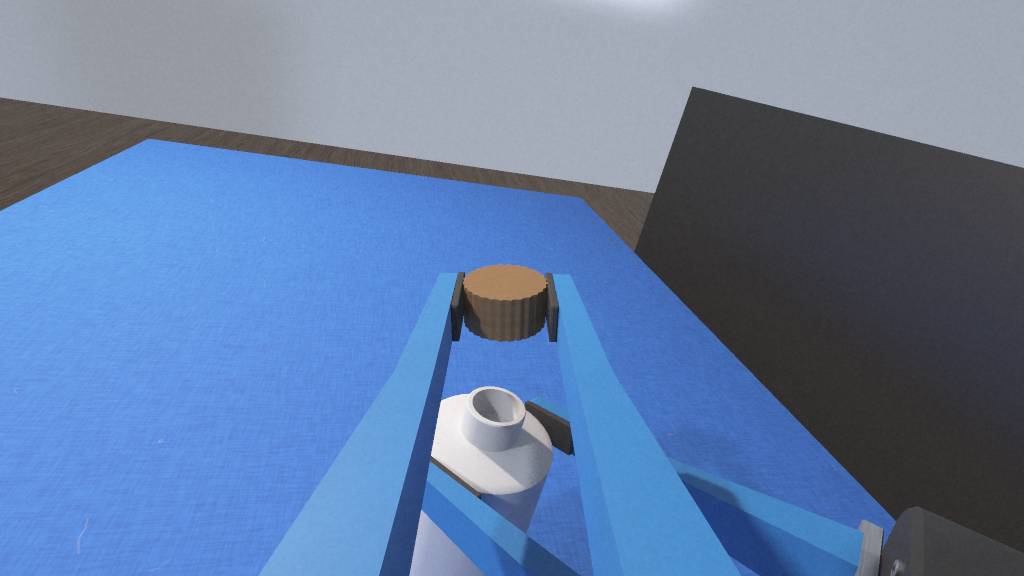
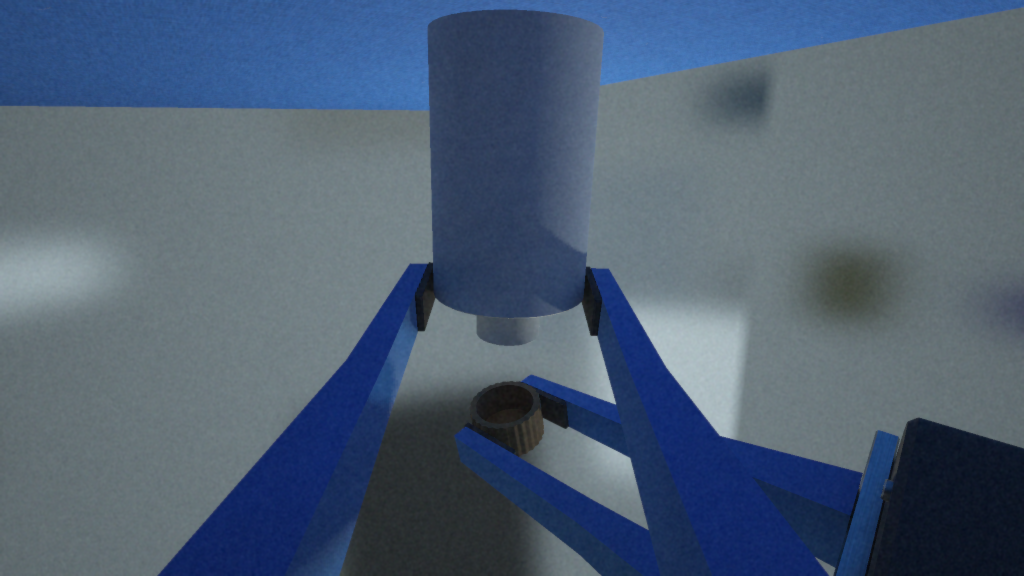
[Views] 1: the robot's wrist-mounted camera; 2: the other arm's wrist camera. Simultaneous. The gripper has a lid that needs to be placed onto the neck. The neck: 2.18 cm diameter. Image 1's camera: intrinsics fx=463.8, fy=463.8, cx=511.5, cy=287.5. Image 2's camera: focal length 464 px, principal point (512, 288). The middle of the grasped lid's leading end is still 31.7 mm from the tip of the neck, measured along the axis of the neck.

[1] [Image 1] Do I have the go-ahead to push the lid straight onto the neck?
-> No. Swing the lid's rear end 12.3° to the right and 3.0° further from the camera, pivoting on its leading end. Move the lid 5.2 mm to the right and 4.1 mm nearer to the camera. Then push it straight on.
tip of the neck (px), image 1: (496, 405)
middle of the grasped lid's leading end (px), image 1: (504, 320)
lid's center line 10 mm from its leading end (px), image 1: (505, 293)
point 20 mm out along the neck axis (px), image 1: (509, 359)
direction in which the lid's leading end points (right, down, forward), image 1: [-0.02, 0.90, 0.44]
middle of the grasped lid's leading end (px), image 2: (504, 403)
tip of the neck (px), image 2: (507, 333)
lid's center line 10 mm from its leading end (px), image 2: (508, 423)
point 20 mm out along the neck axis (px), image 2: (506, 384)
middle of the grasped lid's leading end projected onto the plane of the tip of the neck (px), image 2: (506, 326)
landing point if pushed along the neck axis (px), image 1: (485, 394)
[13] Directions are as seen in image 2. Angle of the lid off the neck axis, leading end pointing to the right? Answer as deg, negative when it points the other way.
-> -9.4
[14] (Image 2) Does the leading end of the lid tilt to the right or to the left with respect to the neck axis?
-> left
